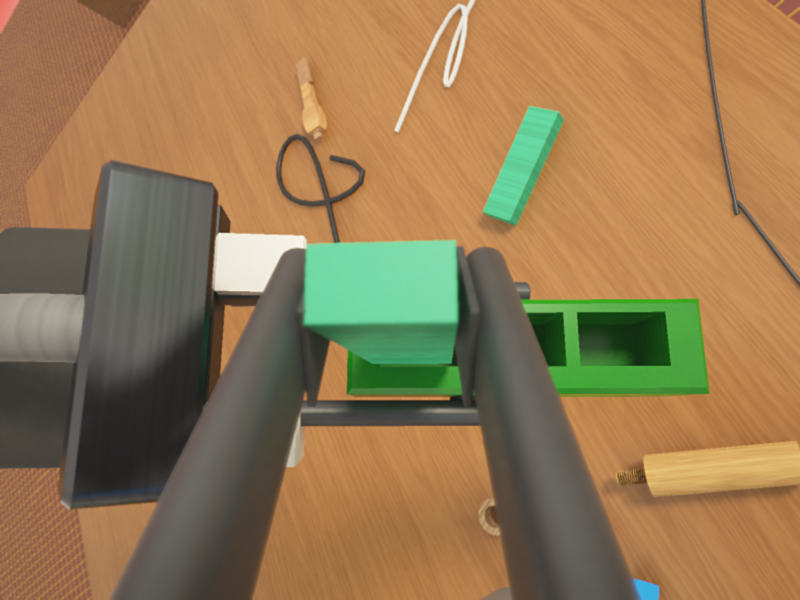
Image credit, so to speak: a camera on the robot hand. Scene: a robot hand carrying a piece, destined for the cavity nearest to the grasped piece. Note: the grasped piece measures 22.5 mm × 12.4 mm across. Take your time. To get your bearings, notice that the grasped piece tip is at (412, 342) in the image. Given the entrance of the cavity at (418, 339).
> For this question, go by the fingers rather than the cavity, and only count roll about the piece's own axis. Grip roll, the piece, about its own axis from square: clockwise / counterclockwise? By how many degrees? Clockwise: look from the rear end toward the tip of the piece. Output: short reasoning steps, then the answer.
Across its tip, its midline runs from (373, 343) to (450, 342)
Square in the fingers, that would run from (373, 342) to (450, 342)
So it's rolled about 0°
Final answer: 0°
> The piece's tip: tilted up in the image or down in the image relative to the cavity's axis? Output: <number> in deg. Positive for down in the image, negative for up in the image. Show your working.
Tip at (412, 342)
50 mm back along its center line: (396, 314)
If it were straight, that would be at (411, 310)
The difference has a component of 3.6 px down in the image
At about 4.94 px/mm, that's 3.6 / 4.94 = 0.7 mm
Its rear end leans asin(0.7 / 50) = 1° that way, so its tip points up in the image
Final answer: -1
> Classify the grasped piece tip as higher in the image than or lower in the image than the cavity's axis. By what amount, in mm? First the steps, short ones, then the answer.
Tip at (412, 342), cavity at (418, 339)
Gap along the axis ≈ 3.6 mm
Pushed straight in, it lands at (412, 344)
Its miss has a component of 4.6 px down in the image
Scale that way ≈ 3.34 px/mm
Offset = 4.6 / 3.34 = 1.4 mm
Final answer: 1.4 mm lower
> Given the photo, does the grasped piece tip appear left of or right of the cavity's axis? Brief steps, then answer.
Tip at (412, 342), cavity at (418, 339)
Gap along the axis ≈ 3.6 mm
Pushed straight in, it lands at (412, 344)
Its miss has a component of 6.8 px left
Scale that way ≈ 3.36 px/mm
Offset = 6.8 / 3.36 = 2.0 mm
Final answer: left
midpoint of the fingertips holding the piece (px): (392, 288)
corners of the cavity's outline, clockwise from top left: (375, 313), (462, 312), (463, 366), (374, 366)
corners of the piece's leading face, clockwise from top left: (373, 322), (450, 320), (451, 363), (373, 364)
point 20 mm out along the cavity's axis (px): (419, 329)
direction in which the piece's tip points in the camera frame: [0.08, 0.19, 0.98]
